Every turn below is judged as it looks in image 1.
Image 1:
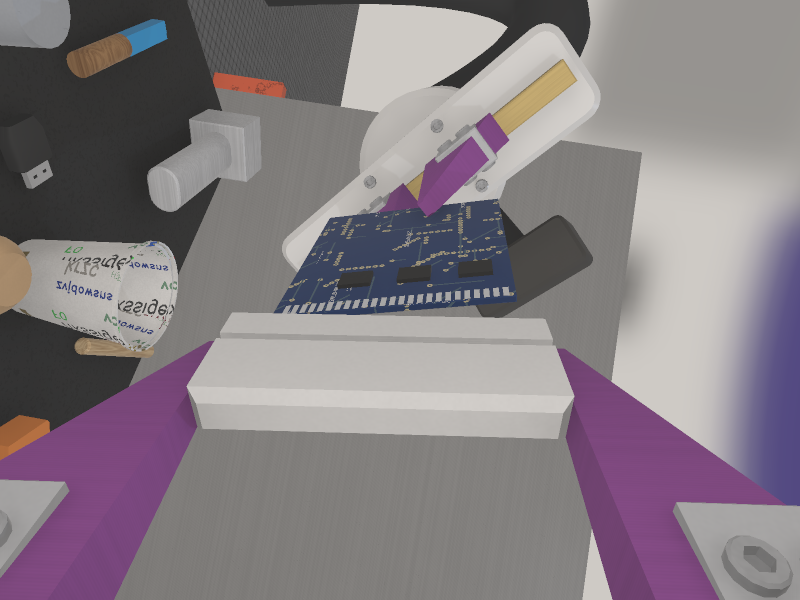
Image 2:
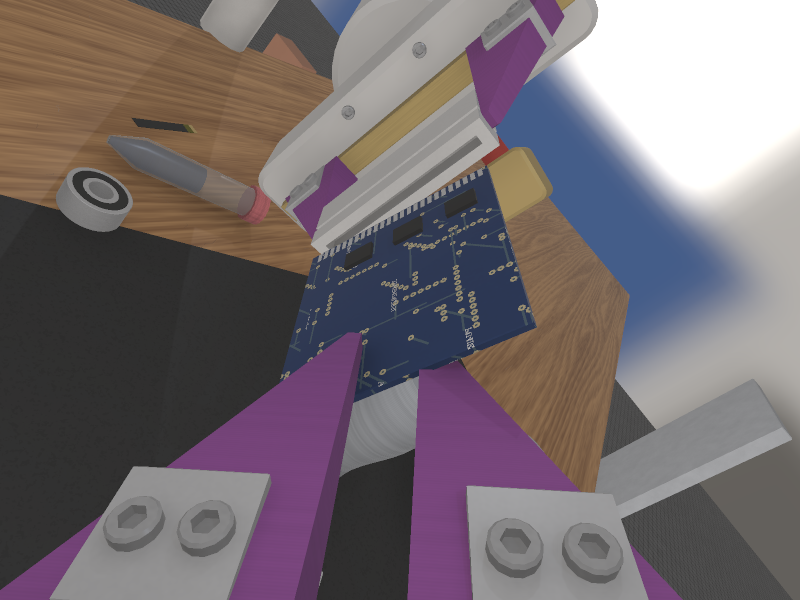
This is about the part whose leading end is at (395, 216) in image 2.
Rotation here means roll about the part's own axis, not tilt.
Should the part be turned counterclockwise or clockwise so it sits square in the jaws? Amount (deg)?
31° counterclockwise

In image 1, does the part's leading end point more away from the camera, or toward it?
Toward

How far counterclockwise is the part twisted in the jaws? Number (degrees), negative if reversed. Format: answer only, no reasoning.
-31
